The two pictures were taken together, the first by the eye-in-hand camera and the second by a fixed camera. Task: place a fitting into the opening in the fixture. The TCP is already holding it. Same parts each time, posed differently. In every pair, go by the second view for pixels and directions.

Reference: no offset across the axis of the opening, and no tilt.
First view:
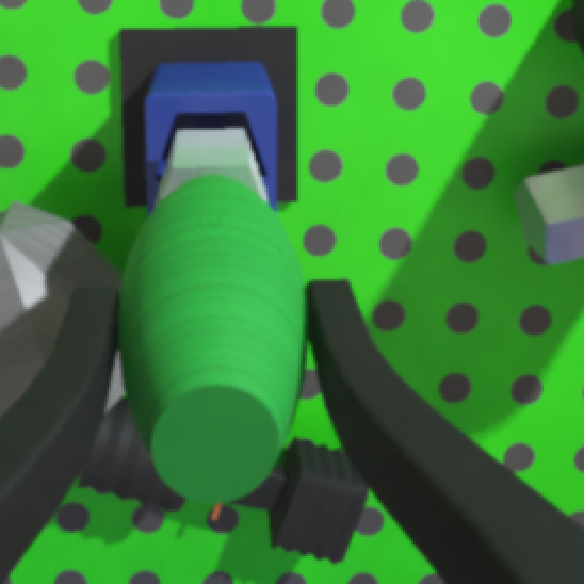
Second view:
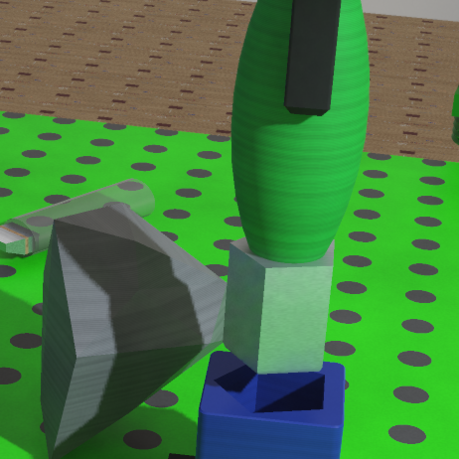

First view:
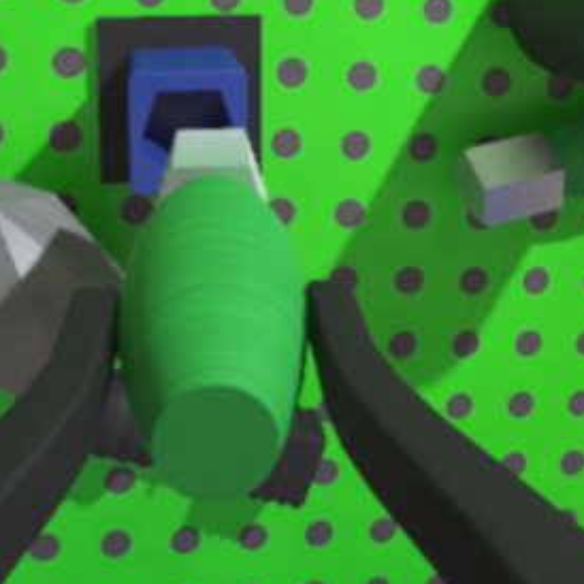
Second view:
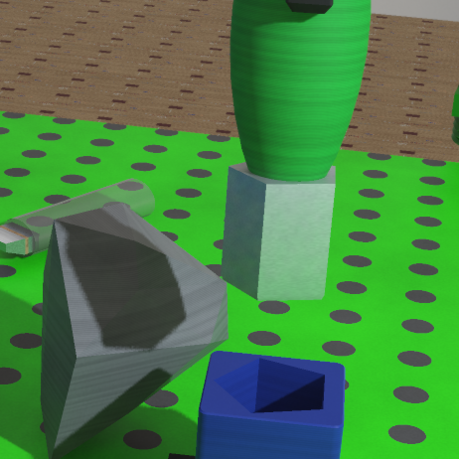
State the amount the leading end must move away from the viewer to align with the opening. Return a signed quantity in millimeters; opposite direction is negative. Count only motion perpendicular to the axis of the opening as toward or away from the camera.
3.3
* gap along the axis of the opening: 27.4 mm

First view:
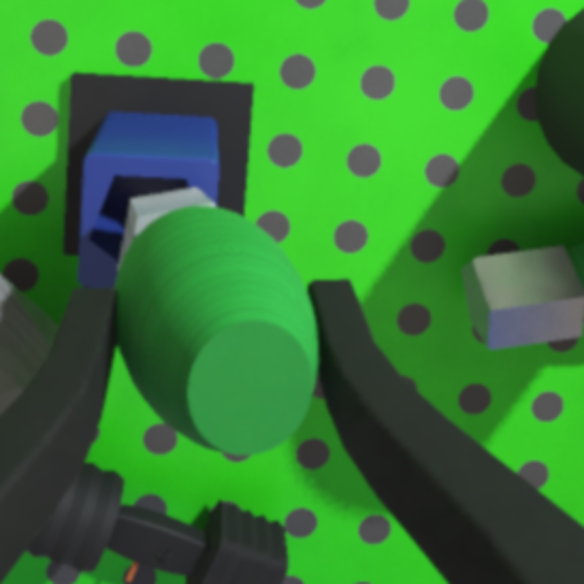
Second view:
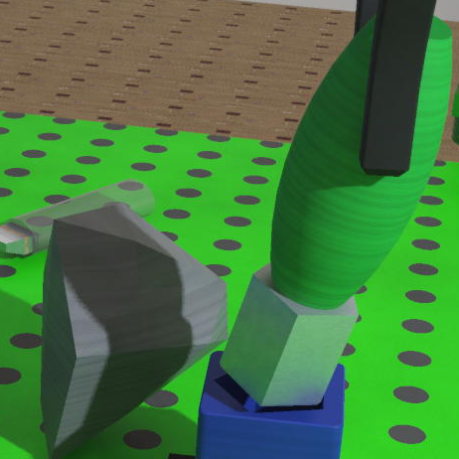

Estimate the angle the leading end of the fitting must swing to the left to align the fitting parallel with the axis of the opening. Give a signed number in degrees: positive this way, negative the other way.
-14

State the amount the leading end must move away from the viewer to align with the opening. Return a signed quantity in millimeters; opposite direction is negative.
5.3
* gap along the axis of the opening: 5.3 mm

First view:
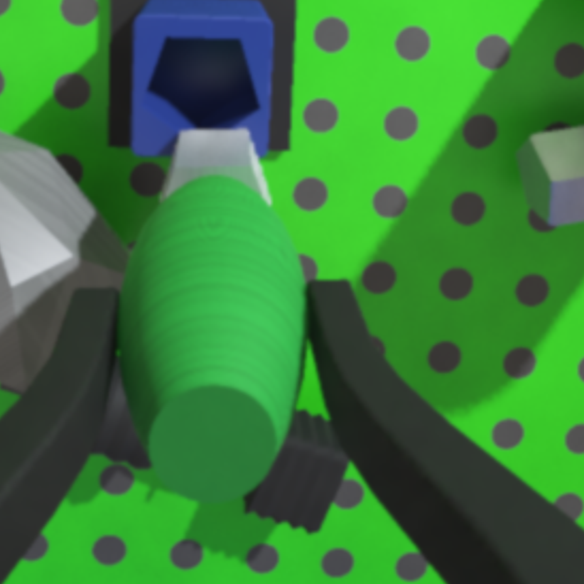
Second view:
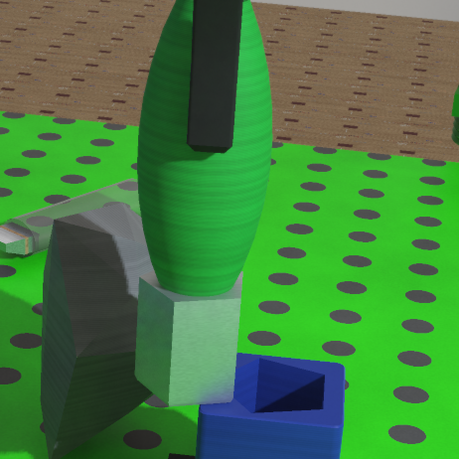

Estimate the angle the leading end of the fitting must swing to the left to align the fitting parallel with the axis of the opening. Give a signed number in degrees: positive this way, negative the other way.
0

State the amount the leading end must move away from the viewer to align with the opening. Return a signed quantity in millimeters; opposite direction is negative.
2.6
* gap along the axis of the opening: 0.3 mm

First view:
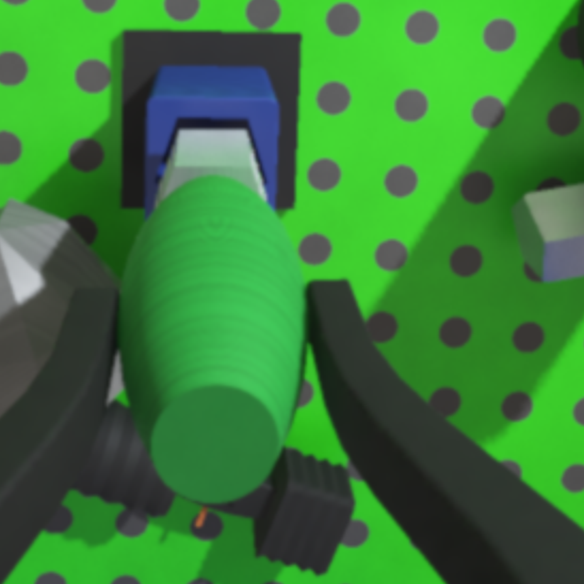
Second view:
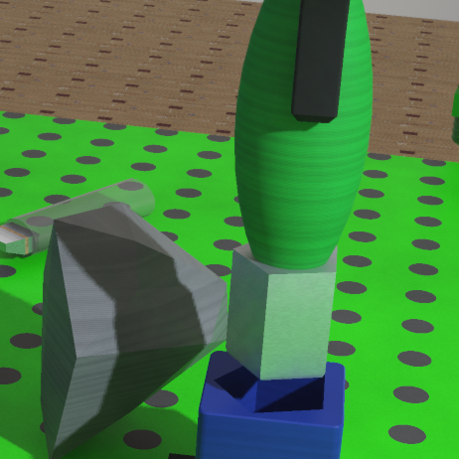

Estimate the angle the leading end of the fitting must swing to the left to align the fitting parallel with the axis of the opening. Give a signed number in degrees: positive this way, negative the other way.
0

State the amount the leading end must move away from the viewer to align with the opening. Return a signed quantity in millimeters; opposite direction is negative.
0.0
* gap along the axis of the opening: 7.5 mm

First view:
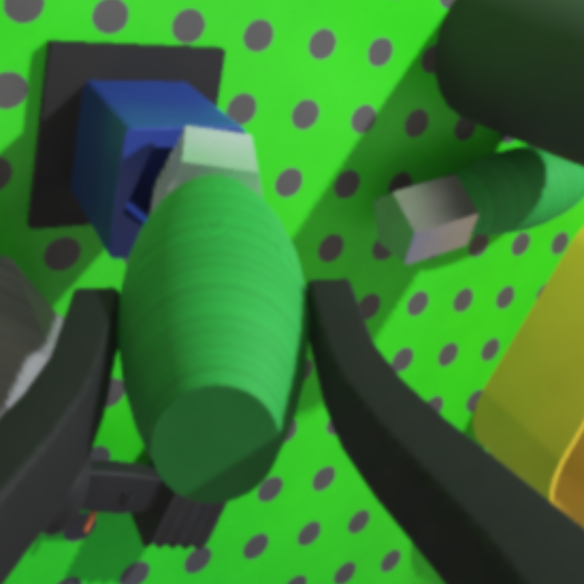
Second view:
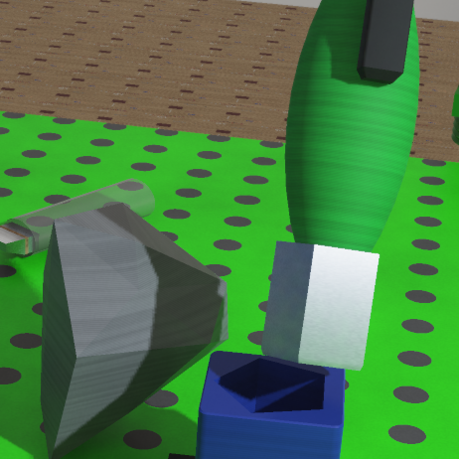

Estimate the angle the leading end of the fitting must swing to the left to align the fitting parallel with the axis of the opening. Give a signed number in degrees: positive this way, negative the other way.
-3

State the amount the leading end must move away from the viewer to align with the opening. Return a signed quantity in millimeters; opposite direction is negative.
3.1
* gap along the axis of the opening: 9.0 mm
